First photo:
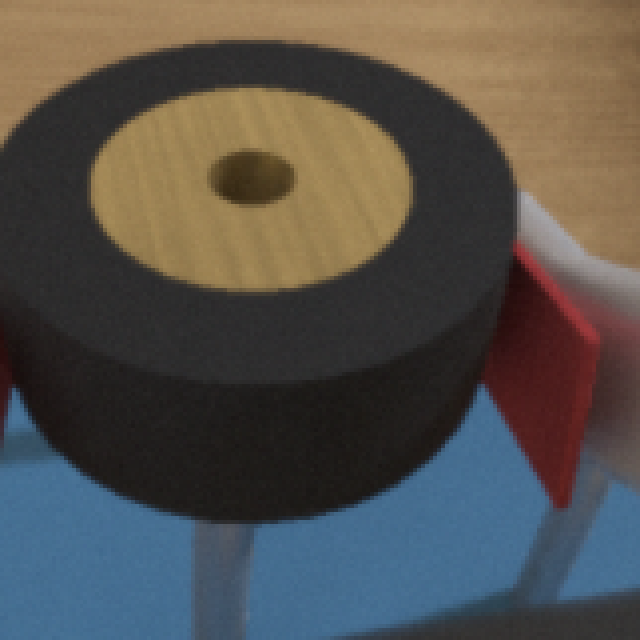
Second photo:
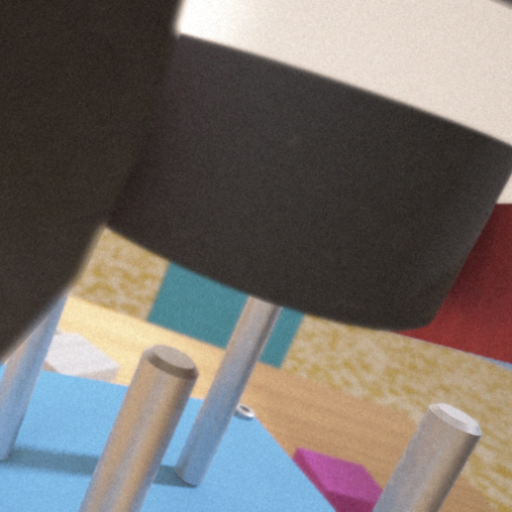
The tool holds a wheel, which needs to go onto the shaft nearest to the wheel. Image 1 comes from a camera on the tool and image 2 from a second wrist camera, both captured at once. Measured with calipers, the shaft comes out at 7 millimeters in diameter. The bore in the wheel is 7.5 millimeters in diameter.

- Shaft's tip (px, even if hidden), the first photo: (227, 456)
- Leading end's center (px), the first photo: (247, 329)
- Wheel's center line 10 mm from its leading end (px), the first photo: (249, 251)
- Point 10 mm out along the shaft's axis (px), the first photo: (230, 392)
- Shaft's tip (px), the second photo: (173, 355)
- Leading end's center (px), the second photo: (227, 233)
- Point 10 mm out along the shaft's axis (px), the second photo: (205, 279)
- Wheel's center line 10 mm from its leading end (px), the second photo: (260, 153)
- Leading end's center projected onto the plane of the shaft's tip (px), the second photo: (179, 346)
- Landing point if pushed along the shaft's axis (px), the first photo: (242, 432)
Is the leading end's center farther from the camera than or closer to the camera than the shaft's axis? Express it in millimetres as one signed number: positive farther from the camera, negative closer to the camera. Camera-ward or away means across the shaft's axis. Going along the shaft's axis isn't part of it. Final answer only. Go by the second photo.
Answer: +3.6
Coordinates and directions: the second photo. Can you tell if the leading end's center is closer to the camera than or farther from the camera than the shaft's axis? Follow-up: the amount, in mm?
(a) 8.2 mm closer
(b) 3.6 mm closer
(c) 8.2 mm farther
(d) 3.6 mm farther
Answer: d
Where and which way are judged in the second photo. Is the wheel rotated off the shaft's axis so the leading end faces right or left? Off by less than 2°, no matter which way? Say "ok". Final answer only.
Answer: ok
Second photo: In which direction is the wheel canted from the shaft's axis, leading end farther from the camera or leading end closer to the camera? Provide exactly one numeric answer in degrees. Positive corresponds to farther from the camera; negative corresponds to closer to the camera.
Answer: +2
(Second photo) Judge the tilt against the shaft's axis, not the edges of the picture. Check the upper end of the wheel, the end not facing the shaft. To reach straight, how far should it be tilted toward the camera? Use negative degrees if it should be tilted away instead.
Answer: -2°
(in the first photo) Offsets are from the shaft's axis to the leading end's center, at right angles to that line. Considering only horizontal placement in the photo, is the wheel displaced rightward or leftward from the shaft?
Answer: It's displaced rightward.
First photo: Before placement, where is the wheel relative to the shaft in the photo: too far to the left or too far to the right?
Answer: It's too far to the right.
